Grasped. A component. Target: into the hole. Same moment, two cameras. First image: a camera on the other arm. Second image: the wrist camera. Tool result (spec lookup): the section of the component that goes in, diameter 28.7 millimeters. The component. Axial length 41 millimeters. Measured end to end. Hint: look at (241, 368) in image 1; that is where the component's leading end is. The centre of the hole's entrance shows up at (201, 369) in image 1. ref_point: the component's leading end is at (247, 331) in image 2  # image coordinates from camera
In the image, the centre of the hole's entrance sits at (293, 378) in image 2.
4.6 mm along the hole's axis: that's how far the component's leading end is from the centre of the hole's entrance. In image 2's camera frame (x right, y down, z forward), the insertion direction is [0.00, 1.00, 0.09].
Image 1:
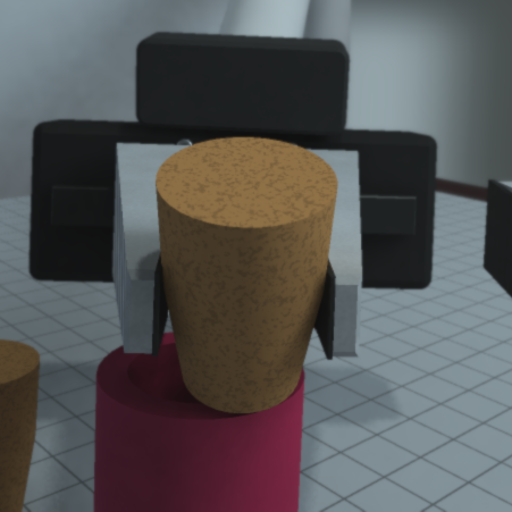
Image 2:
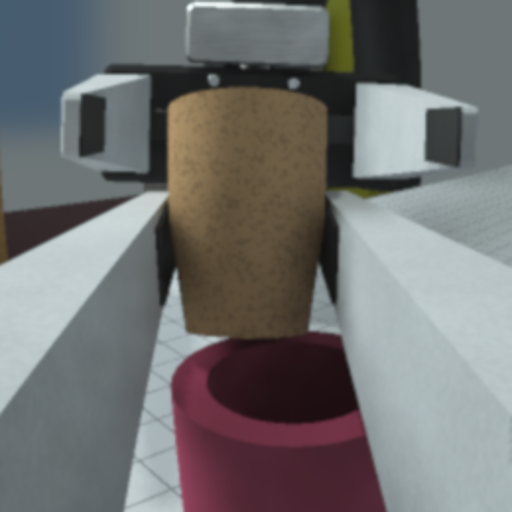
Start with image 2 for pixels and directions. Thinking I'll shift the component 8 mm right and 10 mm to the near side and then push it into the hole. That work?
No. Swing the component's top 19 deg to the near side, pivoting on its bottom. Then make that move, and slide it straight in.
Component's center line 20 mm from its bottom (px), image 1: (243, 282)
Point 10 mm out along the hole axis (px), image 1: (203, 321)
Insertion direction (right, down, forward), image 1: [-0.04, 0.99, 0.11]
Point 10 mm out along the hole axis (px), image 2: (293, 325)
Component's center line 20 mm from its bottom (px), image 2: (246, 223)
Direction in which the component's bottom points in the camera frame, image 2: [0.01, 0.97, -0.23]
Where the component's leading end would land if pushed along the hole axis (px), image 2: (247, 354)
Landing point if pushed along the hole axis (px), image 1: (240, 392)

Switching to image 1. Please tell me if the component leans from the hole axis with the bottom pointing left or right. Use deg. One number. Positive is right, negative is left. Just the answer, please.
1
